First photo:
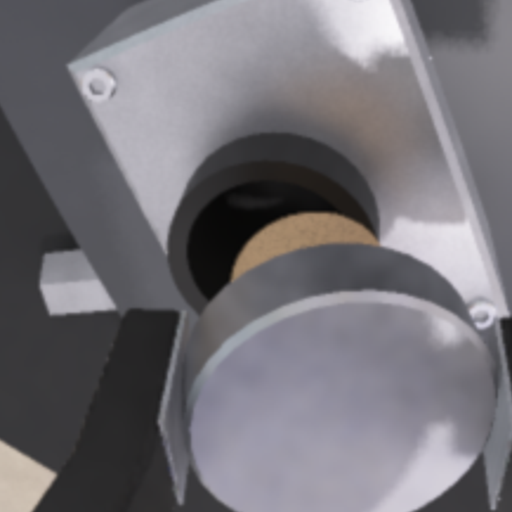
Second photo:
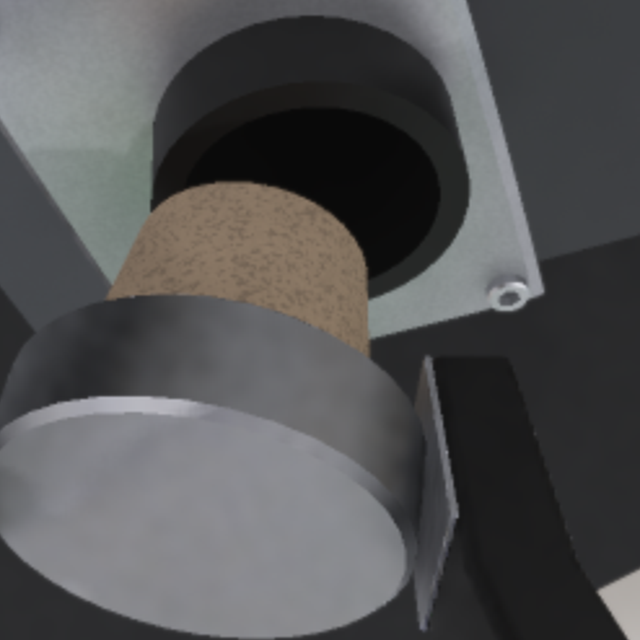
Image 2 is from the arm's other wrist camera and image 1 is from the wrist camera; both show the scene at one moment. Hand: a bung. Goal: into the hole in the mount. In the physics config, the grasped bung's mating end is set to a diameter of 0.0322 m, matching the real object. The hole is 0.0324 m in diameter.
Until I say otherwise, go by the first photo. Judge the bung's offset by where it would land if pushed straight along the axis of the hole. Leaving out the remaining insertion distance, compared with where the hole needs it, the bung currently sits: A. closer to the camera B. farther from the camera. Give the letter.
A

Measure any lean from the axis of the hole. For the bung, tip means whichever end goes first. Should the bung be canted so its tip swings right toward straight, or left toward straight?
Right

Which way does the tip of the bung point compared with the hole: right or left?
Left

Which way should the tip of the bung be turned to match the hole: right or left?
Right

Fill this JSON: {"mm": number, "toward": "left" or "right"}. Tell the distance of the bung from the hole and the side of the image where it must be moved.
{"mm": 7.6, "toward": "left"}

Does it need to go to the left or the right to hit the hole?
left

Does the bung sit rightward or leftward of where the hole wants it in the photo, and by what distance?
Rightward, 7.6 mm
